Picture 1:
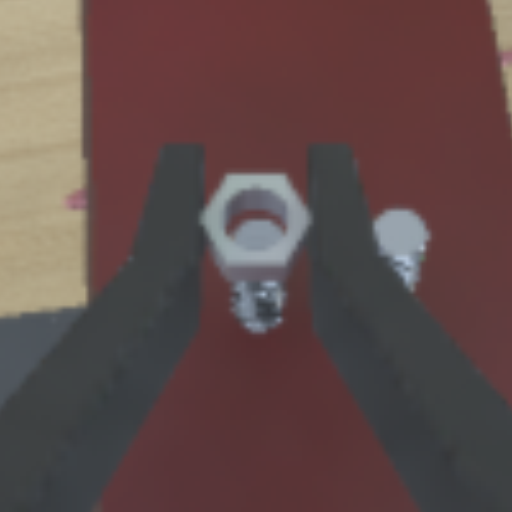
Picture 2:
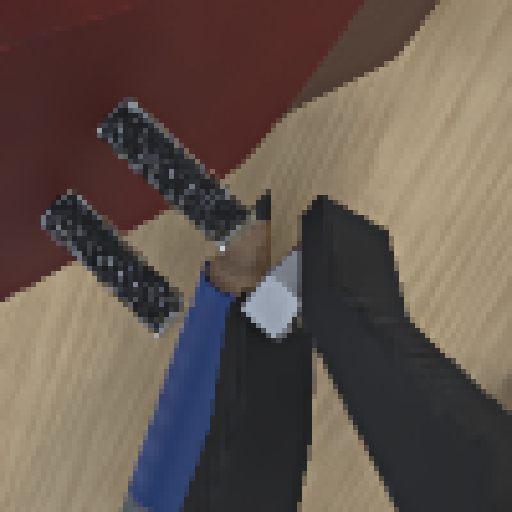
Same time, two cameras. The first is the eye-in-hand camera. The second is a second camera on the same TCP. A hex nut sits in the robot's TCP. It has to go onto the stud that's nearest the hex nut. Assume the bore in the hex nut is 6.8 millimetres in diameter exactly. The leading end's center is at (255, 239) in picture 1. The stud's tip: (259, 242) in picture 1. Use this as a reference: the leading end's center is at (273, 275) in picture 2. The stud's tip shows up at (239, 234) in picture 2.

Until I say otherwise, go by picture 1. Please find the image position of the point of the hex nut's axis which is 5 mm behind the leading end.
(256, 219)
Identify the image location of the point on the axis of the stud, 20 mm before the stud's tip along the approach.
(259, 159)
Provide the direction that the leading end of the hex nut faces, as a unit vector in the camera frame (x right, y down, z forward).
[0.00, 0.50, 0.86]
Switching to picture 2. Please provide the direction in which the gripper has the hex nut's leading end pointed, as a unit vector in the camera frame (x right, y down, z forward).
[-0.72, -0.67, 0.18]
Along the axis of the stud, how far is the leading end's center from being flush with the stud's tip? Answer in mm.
6 mm
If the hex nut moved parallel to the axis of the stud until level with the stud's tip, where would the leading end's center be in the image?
(232, 237)
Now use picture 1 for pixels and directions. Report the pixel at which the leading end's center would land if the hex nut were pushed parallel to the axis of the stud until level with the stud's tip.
(255, 262)
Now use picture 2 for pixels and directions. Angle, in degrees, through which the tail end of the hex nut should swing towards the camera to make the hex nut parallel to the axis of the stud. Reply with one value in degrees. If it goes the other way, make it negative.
0.0
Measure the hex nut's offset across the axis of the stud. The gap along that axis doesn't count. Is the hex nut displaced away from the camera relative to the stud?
No
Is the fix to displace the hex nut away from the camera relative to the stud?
Yes
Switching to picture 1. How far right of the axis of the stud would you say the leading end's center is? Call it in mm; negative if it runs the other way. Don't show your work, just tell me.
0
